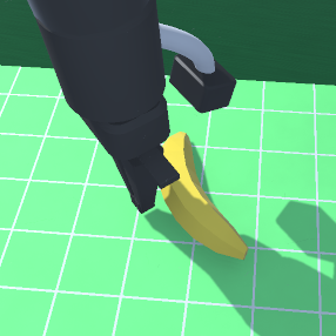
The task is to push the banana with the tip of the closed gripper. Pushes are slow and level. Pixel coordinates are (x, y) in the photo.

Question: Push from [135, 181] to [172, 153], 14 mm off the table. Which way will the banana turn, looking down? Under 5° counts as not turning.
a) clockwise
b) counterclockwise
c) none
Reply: a

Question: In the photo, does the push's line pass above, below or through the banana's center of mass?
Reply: Above it

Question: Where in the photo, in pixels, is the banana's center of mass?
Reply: [190, 192]

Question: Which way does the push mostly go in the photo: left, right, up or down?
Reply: right
